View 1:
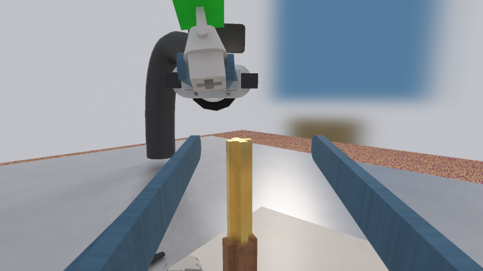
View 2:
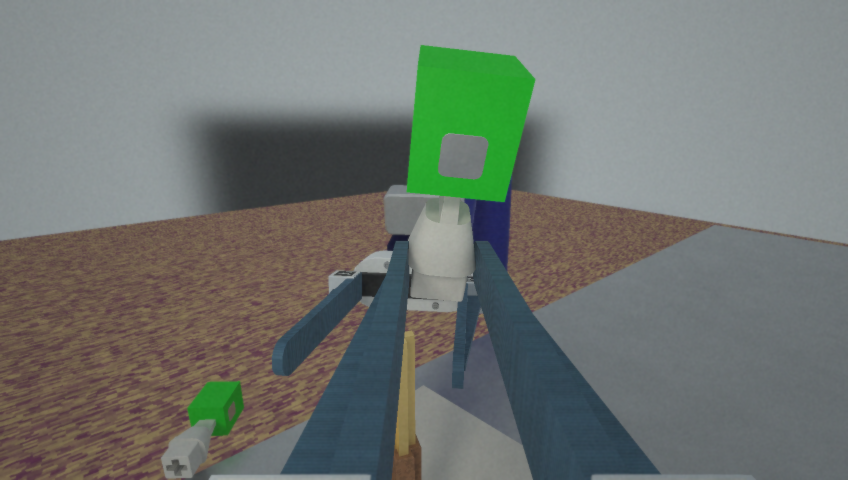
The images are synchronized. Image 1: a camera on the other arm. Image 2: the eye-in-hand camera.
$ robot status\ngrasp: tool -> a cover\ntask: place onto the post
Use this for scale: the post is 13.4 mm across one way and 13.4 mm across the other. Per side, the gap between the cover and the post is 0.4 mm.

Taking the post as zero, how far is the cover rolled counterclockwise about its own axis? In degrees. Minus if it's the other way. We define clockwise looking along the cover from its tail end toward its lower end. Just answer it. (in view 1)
-18
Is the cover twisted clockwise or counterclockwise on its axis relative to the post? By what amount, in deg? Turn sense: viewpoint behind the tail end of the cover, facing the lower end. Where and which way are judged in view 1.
clockwise, 18 degrees
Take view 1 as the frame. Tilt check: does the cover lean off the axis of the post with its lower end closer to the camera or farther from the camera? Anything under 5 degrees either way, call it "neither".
closer
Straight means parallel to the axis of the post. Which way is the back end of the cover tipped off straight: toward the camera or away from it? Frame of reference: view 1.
The back end is tipped away from the camera.
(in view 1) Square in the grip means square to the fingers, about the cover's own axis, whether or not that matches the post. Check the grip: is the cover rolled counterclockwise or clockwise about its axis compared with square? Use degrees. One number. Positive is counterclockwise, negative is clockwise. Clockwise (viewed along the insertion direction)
-1
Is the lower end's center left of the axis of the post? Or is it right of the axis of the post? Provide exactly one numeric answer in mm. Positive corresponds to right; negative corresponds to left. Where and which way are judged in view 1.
-15.7
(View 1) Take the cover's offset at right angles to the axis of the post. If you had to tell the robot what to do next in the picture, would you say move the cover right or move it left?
I'd say move it right.
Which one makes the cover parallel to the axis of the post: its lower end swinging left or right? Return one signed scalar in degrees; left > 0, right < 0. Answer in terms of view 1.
+6
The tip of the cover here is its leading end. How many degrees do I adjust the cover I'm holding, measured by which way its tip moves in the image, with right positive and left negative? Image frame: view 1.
-6°
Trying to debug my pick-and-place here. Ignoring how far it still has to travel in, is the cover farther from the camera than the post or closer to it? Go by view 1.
Farther
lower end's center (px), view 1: (209, 84)
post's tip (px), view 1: (239, 139)
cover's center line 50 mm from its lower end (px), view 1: (199, 4)
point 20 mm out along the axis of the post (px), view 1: (239, 101)
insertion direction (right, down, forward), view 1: [0.00, 0.99, 0.15]
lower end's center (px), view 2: (436, 282)
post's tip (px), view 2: (397, 335)
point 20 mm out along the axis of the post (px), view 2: (397, 291)
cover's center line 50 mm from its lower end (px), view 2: (456, 155)
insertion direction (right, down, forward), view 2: [0.00, 0.96, 0.29]
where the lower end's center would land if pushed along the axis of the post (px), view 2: (435, 352)
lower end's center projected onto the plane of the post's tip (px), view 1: (210, 136)
